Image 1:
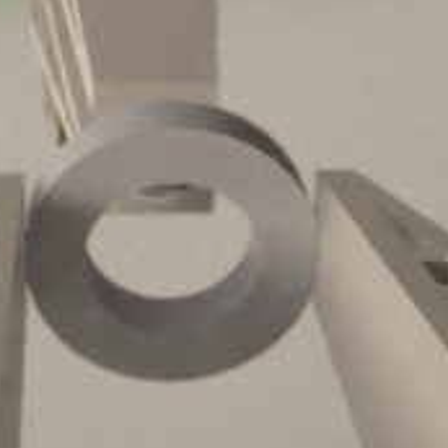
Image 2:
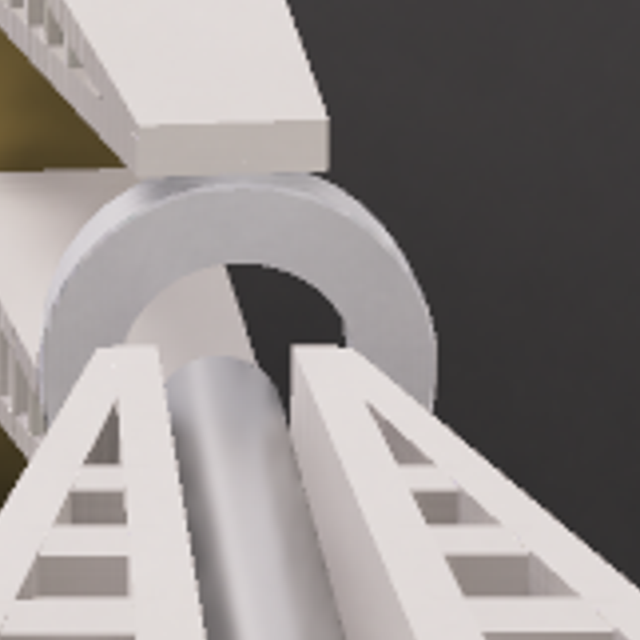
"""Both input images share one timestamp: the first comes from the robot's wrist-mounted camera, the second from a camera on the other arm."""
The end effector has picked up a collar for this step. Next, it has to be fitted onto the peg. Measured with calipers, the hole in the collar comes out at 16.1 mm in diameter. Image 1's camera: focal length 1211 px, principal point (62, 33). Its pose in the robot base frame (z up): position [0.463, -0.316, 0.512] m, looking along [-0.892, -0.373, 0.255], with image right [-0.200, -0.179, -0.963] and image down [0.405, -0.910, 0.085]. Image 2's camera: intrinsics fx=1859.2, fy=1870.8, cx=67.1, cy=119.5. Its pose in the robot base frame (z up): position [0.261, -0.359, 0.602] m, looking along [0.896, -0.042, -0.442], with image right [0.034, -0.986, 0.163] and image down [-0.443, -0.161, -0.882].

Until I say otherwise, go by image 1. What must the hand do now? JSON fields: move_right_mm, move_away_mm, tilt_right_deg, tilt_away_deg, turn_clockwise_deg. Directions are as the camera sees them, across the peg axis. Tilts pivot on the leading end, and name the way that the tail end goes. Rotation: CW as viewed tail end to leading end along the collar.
{"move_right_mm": -0.3, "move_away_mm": -2.1, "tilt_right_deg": 0, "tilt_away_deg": 0, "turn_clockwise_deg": 0}
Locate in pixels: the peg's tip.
(156, 177)
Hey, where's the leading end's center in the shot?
(167, 227)
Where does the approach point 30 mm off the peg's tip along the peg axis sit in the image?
(184, 368)
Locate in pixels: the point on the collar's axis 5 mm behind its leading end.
(171, 255)
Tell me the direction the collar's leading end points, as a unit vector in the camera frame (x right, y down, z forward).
[0.01, -0.38, 0.93]
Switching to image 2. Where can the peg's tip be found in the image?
(215, 405)
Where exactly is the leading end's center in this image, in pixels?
(238, 376)
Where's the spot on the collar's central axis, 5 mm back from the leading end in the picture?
(231, 348)
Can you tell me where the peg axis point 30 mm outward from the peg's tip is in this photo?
(186, 252)
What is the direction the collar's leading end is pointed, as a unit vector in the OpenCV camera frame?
[0.00, 0.26, -0.97]
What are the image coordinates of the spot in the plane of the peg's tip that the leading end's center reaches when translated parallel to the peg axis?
(246, 414)
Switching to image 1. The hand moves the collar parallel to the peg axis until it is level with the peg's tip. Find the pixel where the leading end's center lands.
(162, 194)
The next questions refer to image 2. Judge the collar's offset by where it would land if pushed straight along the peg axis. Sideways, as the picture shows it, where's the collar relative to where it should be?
Too far right
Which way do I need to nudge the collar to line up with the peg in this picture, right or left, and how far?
Left, 1.8 mm
